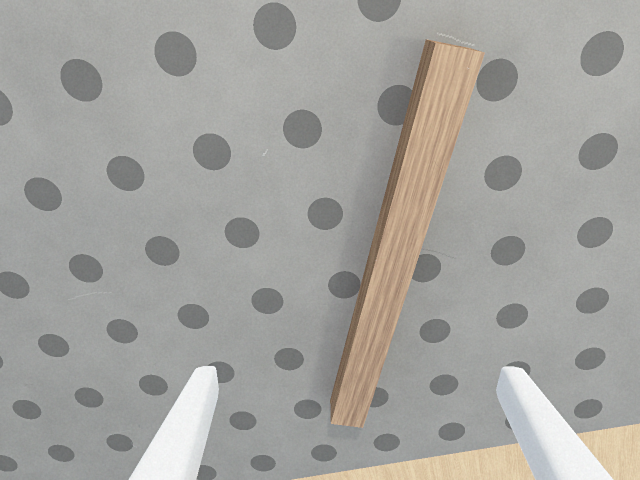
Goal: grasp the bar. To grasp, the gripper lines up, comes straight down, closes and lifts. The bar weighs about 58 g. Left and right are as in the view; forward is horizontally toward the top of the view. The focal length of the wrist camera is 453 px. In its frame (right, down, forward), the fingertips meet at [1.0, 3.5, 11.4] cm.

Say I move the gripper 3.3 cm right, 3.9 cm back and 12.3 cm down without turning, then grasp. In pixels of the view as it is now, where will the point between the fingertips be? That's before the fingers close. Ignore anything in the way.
[399, 263]

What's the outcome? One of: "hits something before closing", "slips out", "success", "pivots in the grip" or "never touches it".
success
